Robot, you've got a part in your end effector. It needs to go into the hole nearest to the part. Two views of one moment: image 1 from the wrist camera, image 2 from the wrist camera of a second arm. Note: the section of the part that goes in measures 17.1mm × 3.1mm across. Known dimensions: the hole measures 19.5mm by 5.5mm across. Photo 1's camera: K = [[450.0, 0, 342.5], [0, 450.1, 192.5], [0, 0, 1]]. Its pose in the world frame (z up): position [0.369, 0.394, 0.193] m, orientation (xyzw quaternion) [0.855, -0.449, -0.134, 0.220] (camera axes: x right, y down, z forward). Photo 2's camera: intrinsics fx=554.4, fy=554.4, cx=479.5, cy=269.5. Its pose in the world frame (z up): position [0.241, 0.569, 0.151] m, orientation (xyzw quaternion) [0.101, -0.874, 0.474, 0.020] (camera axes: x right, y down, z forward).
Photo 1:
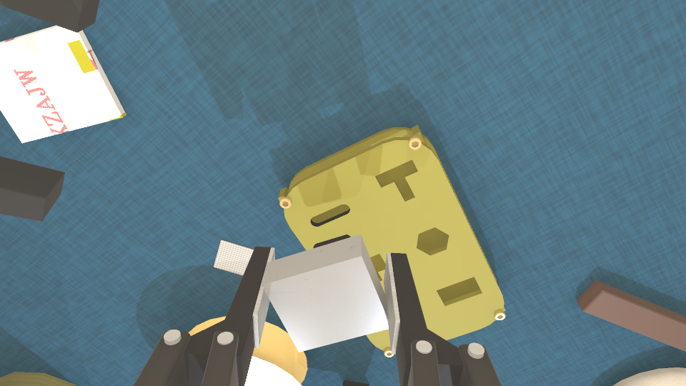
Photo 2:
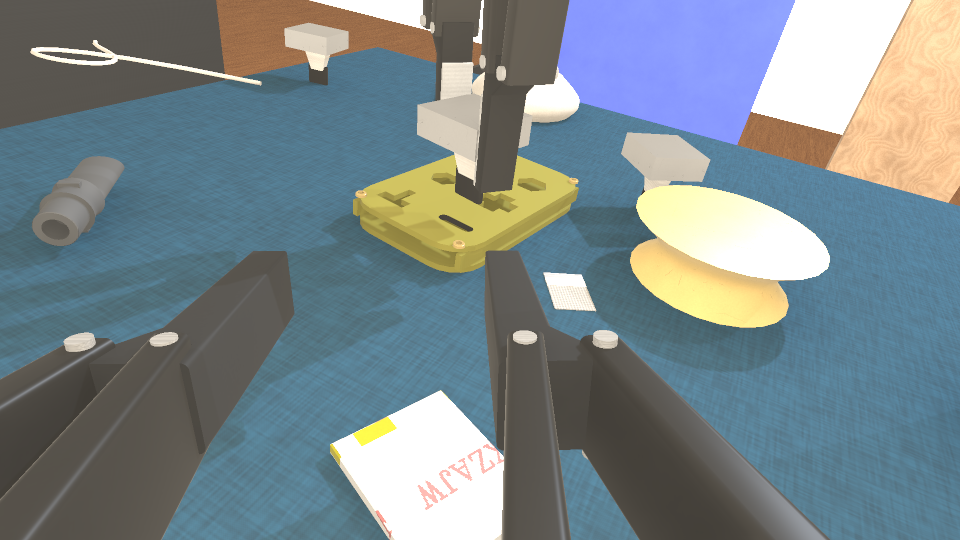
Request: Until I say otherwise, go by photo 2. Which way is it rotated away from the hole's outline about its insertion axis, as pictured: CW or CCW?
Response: CW
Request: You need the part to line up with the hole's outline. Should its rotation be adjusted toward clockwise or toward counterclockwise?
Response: It should be adjusted toward counterclockwise.
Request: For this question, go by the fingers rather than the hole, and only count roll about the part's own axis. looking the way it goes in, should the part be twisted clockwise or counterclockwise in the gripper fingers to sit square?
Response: clockwise
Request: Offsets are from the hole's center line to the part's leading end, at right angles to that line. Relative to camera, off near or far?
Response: Far
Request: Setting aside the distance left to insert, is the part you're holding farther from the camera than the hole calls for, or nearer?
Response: Farther
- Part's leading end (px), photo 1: (332, 241)
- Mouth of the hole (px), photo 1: (330, 215)
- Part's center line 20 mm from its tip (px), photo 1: (330, 270)
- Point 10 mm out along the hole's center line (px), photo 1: (328, 228)
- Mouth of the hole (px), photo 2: (455, 223)
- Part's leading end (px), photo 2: (468, 197)
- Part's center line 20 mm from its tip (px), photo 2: (471, 157)
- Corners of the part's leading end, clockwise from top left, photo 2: (454, 192), (458, 190), (482, 203), (478, 204)
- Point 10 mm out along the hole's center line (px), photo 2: (458, 204)
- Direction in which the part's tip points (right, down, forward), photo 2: [-0.08, 0.83, 0.55]
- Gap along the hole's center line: 0.0121 m
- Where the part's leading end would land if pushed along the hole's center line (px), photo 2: (465, 220)
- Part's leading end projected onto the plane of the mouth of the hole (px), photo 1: (333, 226)
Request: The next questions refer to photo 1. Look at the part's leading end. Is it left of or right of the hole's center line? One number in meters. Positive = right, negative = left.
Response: +0.0020
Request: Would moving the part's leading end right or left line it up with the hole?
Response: Left
